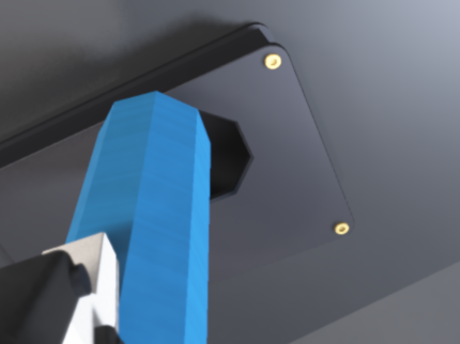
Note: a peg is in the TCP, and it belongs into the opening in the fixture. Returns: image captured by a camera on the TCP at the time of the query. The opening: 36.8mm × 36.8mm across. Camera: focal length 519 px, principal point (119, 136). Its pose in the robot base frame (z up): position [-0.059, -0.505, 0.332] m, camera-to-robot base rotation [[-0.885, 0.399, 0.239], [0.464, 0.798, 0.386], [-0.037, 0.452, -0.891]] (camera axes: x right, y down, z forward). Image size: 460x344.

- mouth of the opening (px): (195, 161)
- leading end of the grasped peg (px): (153, 138)
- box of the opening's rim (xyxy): [142, 113, 248, 205]
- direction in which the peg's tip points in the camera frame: [0.15, -0.60, 0.78]
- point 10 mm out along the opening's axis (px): (197, 175)
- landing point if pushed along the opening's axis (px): (153, 123)
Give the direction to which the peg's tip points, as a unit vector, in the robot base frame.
[-0.18, -0.11, -0.98]
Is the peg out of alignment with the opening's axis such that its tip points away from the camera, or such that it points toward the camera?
toward
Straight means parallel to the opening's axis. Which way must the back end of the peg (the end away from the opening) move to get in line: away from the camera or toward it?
Toward it
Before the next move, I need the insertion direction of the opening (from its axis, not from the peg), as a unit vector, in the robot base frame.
[0.00, 0.00, -1.00]
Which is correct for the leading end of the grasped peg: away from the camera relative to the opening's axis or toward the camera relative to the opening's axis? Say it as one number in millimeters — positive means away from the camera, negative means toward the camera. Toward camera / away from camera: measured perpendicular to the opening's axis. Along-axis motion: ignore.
-17.2
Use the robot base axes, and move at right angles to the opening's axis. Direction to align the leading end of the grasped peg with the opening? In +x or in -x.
-x
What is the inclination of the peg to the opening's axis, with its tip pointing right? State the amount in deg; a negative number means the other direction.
8
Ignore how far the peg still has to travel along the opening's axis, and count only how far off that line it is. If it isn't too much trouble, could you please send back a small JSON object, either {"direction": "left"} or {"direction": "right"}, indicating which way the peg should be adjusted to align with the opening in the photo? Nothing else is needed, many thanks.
{"direction": "right"}
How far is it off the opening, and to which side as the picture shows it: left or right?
13.1 mm to the left
